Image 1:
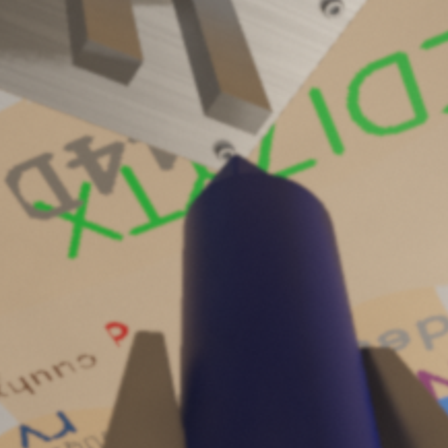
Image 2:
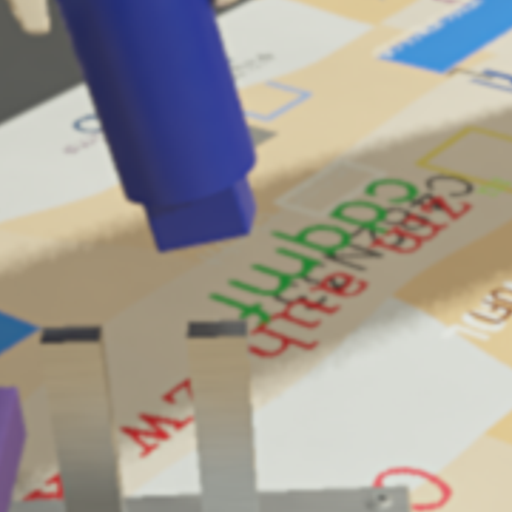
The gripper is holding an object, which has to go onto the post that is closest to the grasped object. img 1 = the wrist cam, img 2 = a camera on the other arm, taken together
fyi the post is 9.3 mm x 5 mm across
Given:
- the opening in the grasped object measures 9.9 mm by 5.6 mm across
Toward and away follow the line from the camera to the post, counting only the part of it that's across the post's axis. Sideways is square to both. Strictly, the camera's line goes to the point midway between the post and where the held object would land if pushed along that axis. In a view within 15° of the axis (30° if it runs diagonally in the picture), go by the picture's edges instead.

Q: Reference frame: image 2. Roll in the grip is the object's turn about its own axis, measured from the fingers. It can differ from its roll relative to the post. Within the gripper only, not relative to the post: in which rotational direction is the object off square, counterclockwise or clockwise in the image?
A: Clockwise
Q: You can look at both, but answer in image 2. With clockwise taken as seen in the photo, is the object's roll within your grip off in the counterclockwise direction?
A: No
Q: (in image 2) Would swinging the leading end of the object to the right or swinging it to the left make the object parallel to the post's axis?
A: Left
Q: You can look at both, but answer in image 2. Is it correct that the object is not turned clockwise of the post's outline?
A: No
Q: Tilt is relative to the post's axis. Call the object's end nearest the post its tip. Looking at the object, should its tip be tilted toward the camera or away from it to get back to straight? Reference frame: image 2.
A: away
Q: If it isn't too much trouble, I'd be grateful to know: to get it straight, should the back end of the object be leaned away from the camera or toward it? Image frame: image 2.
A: Toward
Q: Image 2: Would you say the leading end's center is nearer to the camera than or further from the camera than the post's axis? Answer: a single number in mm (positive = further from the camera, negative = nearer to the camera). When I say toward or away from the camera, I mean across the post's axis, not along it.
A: -2.2
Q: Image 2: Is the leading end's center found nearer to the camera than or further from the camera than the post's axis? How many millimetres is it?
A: 2.2 mm nearer
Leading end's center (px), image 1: (254, 201)
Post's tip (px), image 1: (238, 114)
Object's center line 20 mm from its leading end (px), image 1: (262, 282)
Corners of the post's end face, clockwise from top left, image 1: (221, 91), (273, 112), (255, 136), (204, 116)
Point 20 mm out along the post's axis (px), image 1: (265, 197)
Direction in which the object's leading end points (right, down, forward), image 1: [0.17, -0.49, 0.86]
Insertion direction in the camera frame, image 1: [-0.01, -0.62, 0.78]
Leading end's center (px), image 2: (208, 230)
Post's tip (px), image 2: (217, 329)
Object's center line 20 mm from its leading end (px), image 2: (167, 105)
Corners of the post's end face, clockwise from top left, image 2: (187, 321), (247, 319), (246, 336), (186, 338)
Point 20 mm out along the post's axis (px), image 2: (208, 214)
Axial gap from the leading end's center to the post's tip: 18.5 mm
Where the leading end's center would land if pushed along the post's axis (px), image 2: (216, 336)
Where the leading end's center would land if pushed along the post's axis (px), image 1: (230, 124)
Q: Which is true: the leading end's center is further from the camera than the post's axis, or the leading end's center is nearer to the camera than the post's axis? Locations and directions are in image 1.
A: Further
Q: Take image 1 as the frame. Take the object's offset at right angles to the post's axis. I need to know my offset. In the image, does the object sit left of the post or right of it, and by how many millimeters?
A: Left of it, 1.6 mm
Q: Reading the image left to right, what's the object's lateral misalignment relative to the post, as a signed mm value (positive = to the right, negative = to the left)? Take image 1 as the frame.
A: -1.6 mm
